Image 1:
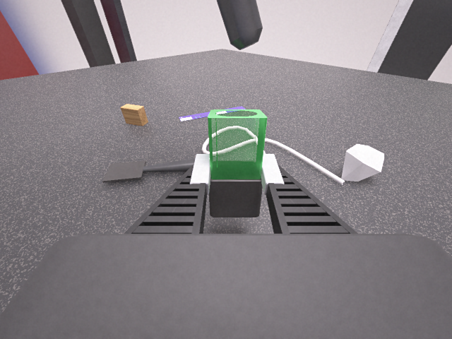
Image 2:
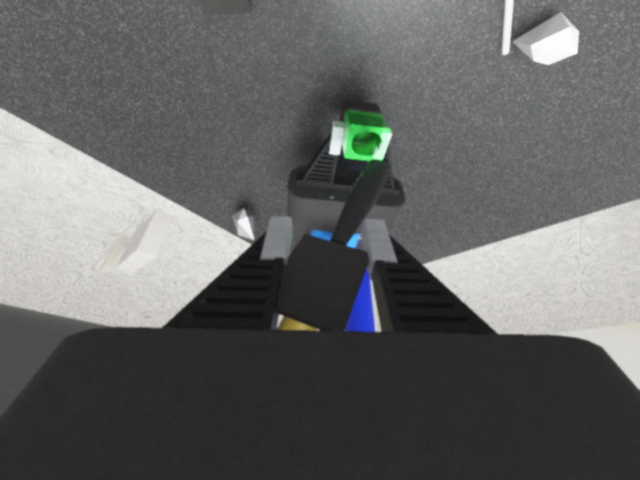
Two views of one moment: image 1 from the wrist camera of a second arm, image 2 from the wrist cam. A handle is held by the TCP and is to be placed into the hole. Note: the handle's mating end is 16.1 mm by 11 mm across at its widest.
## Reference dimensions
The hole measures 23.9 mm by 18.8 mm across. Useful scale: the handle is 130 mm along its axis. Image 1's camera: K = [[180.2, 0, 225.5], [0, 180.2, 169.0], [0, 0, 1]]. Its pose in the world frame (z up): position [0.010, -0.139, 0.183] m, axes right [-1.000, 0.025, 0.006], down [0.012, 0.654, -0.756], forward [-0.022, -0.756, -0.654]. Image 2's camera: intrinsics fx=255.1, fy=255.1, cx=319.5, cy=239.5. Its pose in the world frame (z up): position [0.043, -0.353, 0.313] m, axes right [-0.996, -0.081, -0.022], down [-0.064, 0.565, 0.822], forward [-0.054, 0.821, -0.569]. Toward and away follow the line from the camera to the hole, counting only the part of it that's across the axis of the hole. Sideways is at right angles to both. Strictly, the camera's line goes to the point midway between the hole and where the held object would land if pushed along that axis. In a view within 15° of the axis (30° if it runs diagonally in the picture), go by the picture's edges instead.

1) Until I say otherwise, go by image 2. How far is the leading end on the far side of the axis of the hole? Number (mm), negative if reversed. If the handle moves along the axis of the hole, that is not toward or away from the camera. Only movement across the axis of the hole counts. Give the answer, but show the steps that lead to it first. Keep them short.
Image 2: leading end at (379, 165), hole at (366, 143)
Image 1: leading end at (248, 45), hole at (236, 113)
Let g be the gap along the axis, d the offset away from image 2's camera, and s the offset to the right in image 2
s ≈ 3.3 mm
In image 2 it looks 16.4 mm out along the axis: 0.39 g + 0.92 d - 0.02 s = 16.4
In image 1 it looks 31.0 mm out along the axis: 0.98 g - 0.14 d + 0.1 s = 31.0
Solving: g = 31.9 mm, d = 4.4 mm
So: 4.4
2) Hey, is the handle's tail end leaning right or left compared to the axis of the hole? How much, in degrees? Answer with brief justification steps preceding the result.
Leading end at (379, 165)
50 mm back along its center line: (360, 200)
If it were straight, that would be at (395, 207)
The difference has a component of 29.9 px left
At about 1.92 px/mm, that's 29.9 / 1.92 = 15.6 mm
Its tail end leans asin(15.6 / 50) = 18° that way, so its leading end points right
So: left, 18°
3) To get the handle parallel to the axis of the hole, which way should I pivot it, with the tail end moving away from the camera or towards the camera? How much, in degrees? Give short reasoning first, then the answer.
Leading end at (379, 165)
50 mm back along its center line: (360, 200)
If it were straight, that would be at (395, 207)
The difference has a component of 15.2 px towards the camera
At about 1.51 px/mm, that's 15.2 / 1.51 = 10.1 mm
Its tail end leans asin(10.1 / 50) = 12° that way, so its leading end points away from the camera
So: away, 12°
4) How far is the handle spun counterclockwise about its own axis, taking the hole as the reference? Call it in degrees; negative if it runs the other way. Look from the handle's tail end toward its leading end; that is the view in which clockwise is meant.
4
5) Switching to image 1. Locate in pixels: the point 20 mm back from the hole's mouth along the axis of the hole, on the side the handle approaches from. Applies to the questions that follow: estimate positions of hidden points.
(237, 73)
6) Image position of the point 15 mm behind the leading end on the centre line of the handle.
(238, 7)
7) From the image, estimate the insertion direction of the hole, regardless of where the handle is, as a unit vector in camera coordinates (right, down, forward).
[0.00, 0.89, 0.46]
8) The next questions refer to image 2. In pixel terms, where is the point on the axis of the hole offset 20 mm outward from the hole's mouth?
(370, 154)
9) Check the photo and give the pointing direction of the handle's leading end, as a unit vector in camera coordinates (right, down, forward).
[0.37, -0.59, 0.72]
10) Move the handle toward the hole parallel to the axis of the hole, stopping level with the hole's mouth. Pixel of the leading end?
(372, 147)
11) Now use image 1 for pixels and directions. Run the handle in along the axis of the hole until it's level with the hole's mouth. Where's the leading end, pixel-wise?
(245, 113)
